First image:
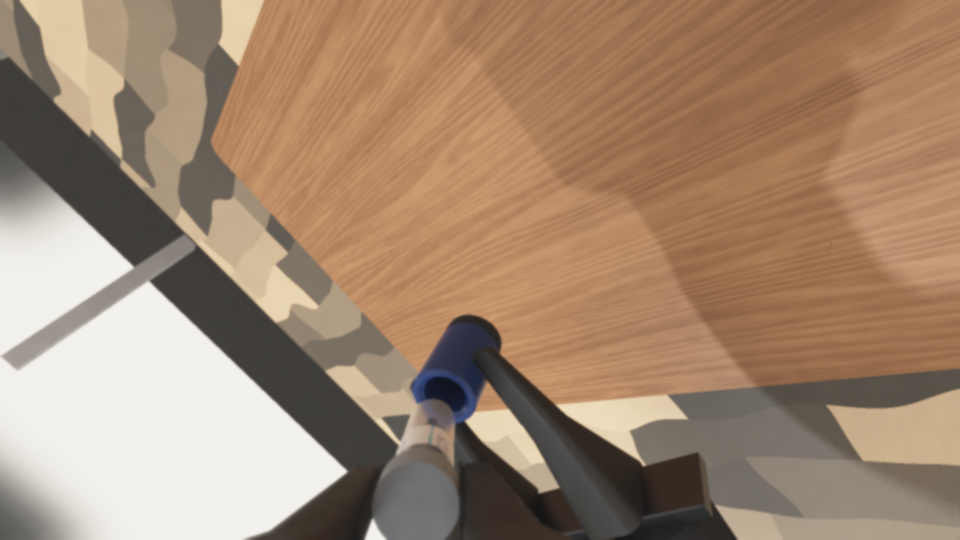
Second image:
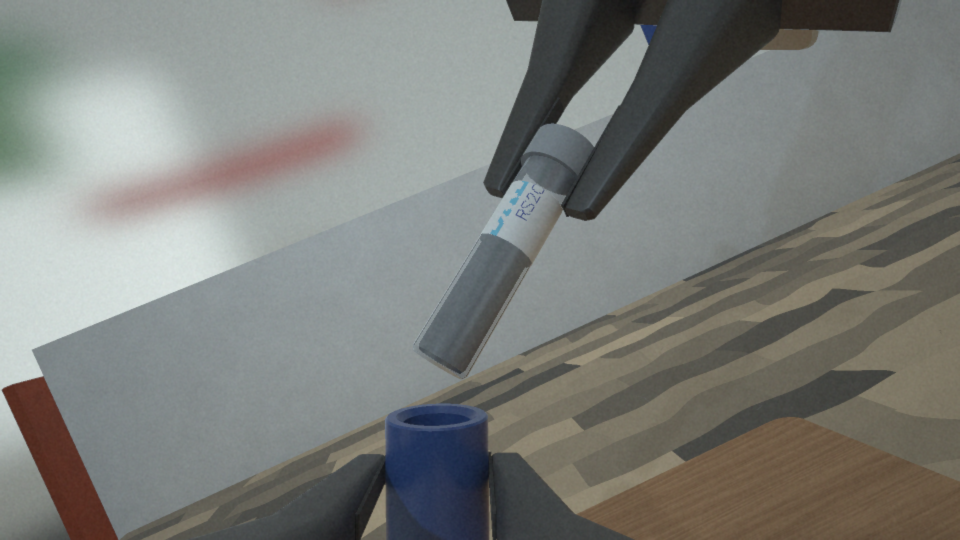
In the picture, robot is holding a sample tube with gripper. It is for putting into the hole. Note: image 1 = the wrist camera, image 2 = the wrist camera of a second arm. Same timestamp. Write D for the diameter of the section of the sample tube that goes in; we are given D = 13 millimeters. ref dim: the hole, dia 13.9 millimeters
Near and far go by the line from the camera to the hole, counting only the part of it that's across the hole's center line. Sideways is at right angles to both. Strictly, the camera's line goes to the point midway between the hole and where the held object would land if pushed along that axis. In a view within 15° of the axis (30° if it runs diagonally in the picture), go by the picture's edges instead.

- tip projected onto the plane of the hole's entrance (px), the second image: (437, 415)
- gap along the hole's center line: 10 mm
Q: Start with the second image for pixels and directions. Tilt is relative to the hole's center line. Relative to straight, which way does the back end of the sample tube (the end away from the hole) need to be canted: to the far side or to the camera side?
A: Camera side
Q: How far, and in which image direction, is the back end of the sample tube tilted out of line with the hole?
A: 32° to the right
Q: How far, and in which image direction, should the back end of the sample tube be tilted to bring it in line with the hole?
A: 32° to the left
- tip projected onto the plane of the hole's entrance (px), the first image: (444, 397)
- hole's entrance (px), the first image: (443, 397)
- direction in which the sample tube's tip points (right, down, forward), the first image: [-0.04, 0.03, 1.00]
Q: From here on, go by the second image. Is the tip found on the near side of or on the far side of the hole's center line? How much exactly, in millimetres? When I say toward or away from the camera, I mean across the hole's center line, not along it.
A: 0 mm
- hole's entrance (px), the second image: (437, 414)
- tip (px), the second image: (437, 364)
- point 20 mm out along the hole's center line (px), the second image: (436, 317)
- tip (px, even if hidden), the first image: (432, 420)
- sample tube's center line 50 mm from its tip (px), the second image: (550, 174)
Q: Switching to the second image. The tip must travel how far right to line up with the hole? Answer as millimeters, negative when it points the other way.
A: 0
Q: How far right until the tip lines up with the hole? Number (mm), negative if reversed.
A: 0
